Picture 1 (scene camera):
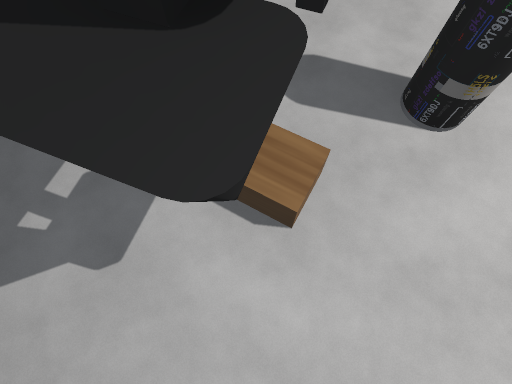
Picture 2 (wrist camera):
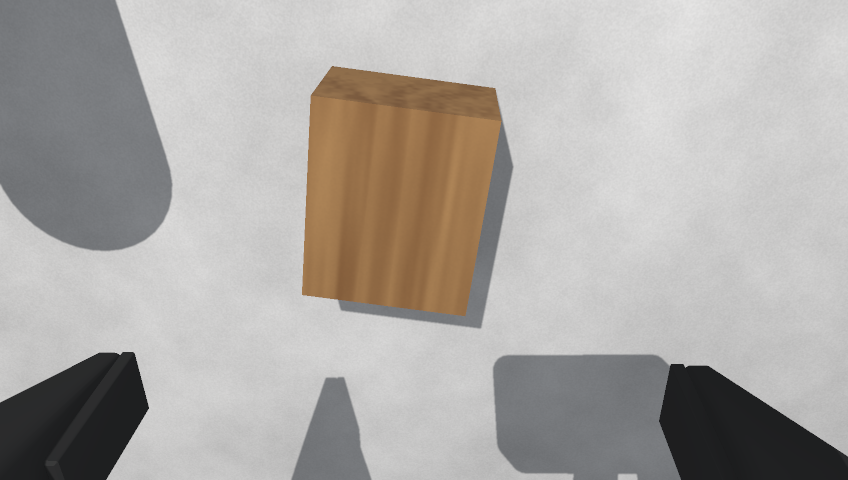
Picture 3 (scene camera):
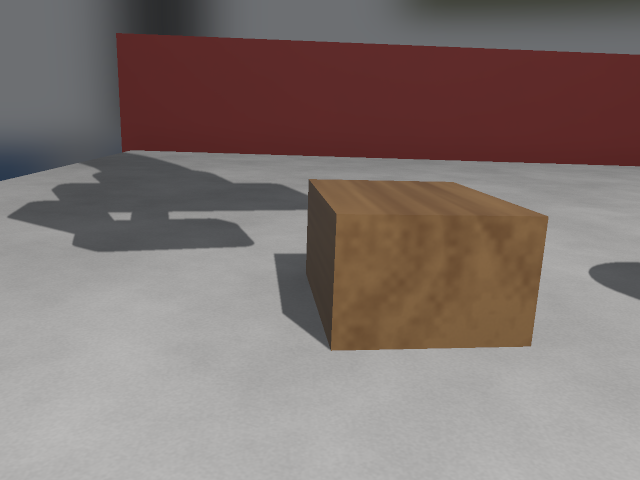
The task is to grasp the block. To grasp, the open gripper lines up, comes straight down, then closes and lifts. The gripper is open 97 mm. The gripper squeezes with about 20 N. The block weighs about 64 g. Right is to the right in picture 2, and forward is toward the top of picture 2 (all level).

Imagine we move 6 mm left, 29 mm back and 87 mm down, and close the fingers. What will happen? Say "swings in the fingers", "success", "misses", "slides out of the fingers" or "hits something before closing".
success

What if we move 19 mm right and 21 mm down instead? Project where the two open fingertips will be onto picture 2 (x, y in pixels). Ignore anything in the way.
(271, 318) and (728, 327)

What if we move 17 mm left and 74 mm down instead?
(192, 211) and (531, 215)

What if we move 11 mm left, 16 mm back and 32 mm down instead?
(168, 344) and (570, 352)

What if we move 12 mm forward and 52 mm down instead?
(220, 205) and (614, 210)

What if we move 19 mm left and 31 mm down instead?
(118, 290) and (540, 298)
